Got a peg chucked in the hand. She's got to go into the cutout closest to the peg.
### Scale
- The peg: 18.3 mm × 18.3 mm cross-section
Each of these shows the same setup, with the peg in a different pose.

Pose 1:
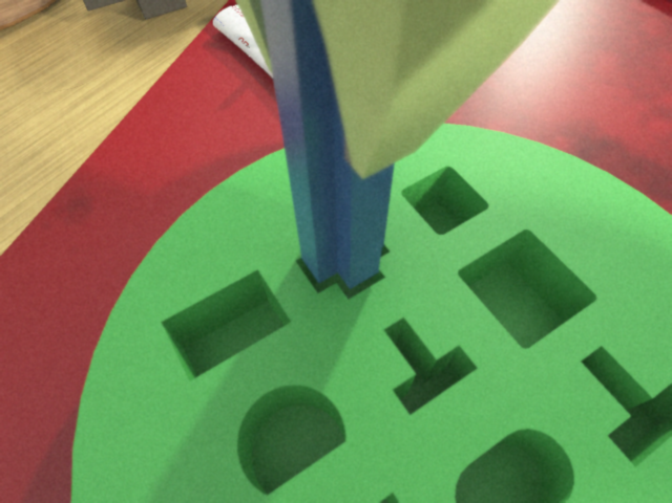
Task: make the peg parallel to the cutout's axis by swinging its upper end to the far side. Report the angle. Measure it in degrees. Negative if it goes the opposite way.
0.0
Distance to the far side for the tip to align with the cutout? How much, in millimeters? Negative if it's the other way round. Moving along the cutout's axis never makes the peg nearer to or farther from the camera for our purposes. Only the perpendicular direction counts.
0
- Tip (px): (342, 253)
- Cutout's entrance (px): (343, 256)
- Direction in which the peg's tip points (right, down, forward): [0.02, 0.51, 0.86]

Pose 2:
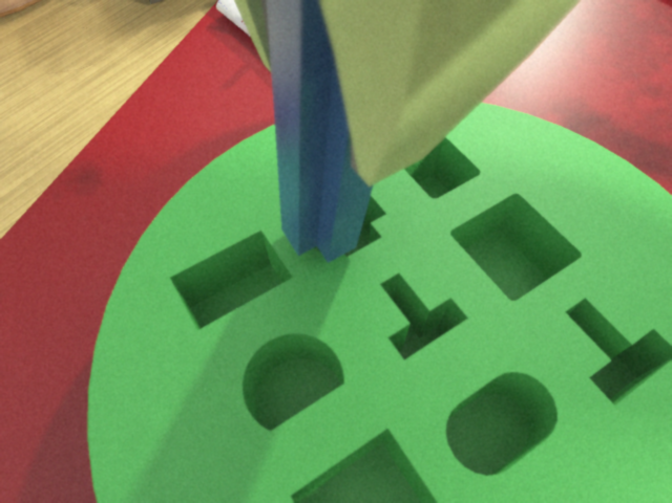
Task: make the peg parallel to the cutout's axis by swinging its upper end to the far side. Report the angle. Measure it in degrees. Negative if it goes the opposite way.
7.7
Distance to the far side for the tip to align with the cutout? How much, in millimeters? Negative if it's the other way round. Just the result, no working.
4
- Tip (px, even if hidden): (322, 227)
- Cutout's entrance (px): (341, 218)
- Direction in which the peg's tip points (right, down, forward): [-0.07, 0.39, 0.92]

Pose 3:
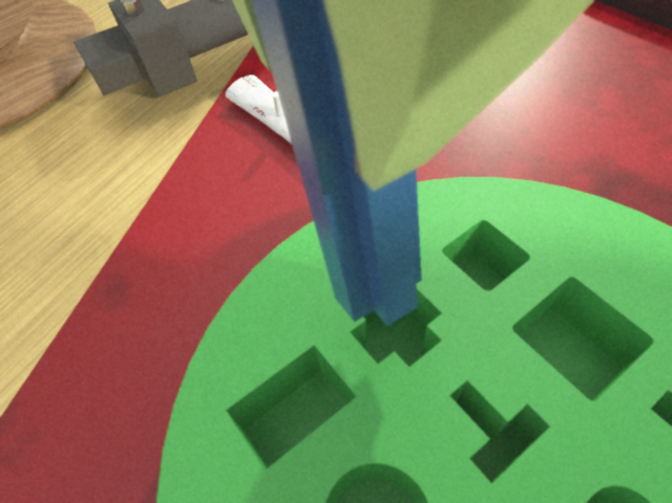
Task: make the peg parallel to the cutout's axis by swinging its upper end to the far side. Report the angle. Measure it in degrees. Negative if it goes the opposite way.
-6.9
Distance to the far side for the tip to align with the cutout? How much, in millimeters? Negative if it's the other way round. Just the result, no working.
-1
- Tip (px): (378, 291)
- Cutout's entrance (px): (396, 322)
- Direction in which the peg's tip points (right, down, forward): [0.16, 0.66, 0.74]
